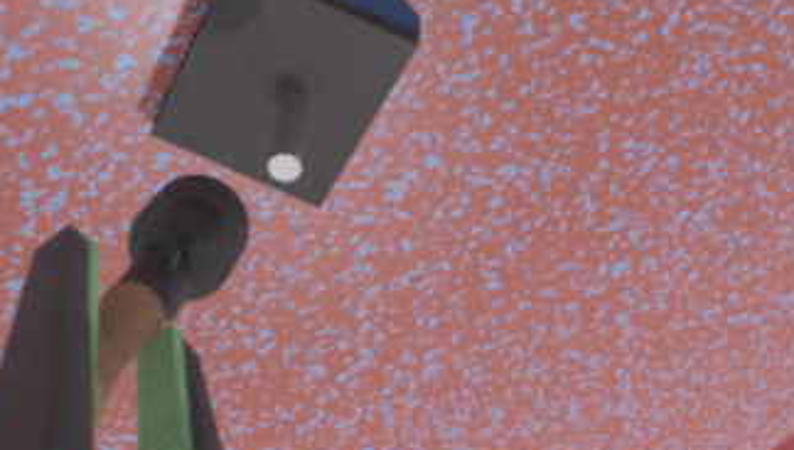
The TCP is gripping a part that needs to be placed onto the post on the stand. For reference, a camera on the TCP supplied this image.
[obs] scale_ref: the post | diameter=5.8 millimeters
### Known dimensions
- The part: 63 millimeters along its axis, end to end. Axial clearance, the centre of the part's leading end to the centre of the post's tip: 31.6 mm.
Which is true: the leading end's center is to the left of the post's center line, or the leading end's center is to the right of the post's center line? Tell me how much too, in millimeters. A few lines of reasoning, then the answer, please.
Leading end at [199, 223], post at [284, 167]
Gap along the axis ≈ 31.6 mm
Pushed straight on, it lands at [224, 115]
Its miss has a component of 68.4 px to the left
Scale that way ≈ 5.63 px/mm
Offset = 68.4 / 5.63 = 12.1 mm
Answer: 12.1 mm left
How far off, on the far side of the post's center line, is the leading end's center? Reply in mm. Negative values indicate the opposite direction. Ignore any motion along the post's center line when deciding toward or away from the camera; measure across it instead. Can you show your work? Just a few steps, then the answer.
Leading end at [199, 223], post at [284, 167]
Gap along the axis ≈ 31.6 mm
Pushed straight on, it lands at [224, 115]
Its miss has a component of 39.7 px nearer to the camera
Scale that way ≈ 4.64 px/mm
Offset = 39.7 / 4.64 = 8.6 mm
Answer: -8.6
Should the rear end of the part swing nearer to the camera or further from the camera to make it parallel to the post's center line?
further
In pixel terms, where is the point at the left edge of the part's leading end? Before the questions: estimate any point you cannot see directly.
[150, 211]
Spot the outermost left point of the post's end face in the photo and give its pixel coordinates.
[268, 164]
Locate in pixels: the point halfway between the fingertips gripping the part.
[117, 298]
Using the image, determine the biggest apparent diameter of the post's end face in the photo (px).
32
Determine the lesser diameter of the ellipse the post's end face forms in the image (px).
26
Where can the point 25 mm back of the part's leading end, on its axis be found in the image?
[158, 277]
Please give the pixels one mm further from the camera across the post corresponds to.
4.6
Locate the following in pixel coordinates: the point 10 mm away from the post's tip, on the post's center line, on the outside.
[279, 200]
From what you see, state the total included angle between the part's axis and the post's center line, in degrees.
20
